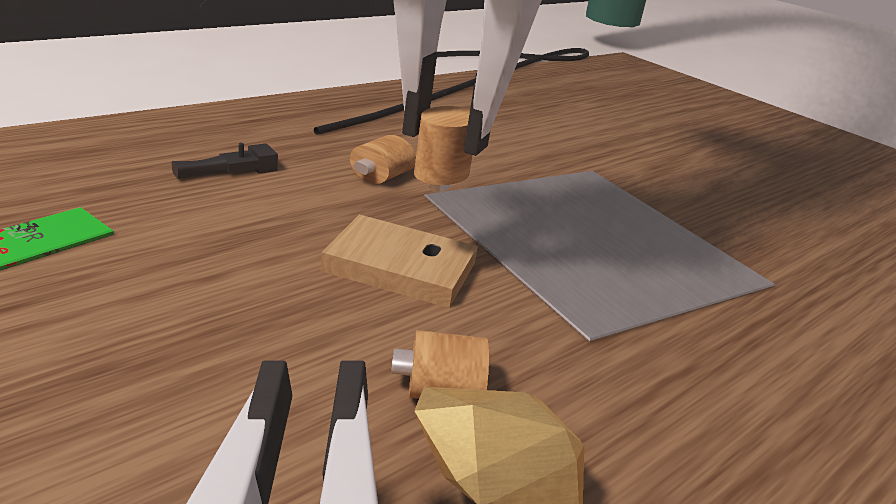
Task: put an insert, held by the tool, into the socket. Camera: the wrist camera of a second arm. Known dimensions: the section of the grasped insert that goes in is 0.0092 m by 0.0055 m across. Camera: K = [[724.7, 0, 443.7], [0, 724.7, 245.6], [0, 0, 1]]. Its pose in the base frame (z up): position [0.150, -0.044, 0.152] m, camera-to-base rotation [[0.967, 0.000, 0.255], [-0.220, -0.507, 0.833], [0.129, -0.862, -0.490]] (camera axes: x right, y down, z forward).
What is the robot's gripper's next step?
Turn the insert 22 degrees counterclockwise, as seen from its rear end. Shift the insert 1.4 mm farther from the camera. Then slide it straight in.
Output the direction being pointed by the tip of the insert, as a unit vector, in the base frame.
[0.00, 0.01, -1.00]
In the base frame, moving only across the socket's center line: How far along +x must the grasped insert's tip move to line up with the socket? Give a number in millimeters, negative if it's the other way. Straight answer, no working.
0.7
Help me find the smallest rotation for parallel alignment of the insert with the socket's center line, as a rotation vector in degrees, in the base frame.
[-1, 0, 0]
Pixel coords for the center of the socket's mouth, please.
(431,250)
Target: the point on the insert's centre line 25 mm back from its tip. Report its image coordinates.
(449,125)
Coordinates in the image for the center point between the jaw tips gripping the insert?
(444,140)
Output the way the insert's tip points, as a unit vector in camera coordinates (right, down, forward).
[-0.14, 0.85, 0.50]
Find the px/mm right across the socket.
2.5
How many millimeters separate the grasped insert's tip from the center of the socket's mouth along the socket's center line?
28.1 mm
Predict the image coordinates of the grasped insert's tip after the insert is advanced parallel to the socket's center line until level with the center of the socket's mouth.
(430,251)
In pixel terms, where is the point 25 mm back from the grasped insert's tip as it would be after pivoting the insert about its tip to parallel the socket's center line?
(448,125)
